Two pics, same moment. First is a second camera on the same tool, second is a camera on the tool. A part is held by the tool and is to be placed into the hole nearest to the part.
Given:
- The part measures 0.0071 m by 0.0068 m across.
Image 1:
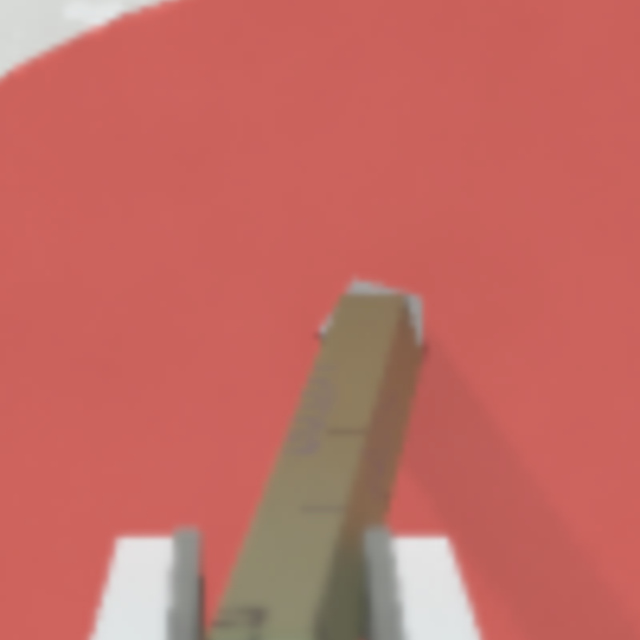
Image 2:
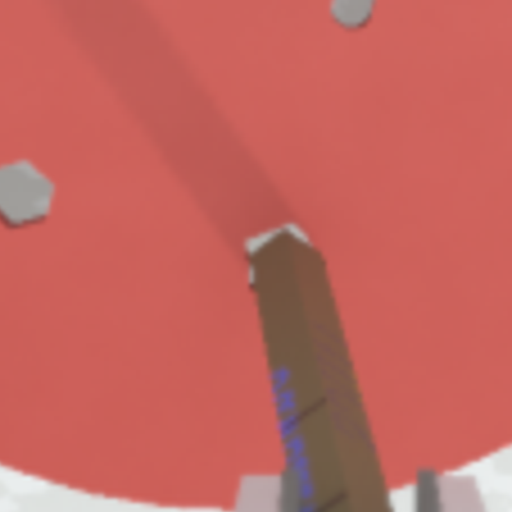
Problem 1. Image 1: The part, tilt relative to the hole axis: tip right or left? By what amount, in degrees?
4° right
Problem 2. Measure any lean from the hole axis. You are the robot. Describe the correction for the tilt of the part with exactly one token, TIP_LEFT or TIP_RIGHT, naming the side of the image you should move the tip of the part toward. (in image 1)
TIP_LEFT
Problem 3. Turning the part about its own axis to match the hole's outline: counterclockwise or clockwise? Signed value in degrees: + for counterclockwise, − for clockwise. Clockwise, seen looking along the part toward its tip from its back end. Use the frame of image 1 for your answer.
-15
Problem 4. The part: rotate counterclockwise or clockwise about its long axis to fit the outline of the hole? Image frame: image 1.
clockwise
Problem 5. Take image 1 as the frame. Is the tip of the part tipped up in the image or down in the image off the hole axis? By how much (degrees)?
3° down
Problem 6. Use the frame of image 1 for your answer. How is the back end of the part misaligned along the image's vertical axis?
Tilted up
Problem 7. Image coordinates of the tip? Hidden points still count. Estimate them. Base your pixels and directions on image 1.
(372, 336)
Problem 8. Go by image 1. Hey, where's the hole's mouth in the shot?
(375, 333)
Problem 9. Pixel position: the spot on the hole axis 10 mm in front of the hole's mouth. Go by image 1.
(376, 371)
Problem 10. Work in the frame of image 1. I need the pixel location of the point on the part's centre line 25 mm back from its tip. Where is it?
(347, 416)
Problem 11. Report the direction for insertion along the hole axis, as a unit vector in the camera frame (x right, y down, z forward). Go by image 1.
[0.03, -0.29, 0.96]
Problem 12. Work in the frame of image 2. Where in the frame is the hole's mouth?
(282, 263)
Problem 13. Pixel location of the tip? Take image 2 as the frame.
(284, 263)
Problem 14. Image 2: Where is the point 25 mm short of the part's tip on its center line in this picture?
(306, 360)
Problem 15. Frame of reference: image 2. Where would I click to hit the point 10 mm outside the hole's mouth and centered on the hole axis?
(283, 293)
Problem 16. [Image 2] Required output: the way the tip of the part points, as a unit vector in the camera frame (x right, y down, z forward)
[-0.10, -0.39, 0.92]
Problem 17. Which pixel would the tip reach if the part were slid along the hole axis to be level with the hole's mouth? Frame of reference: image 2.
(284, 262)
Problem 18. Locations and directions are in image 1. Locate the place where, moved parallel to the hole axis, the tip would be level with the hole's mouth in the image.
(372, 334)
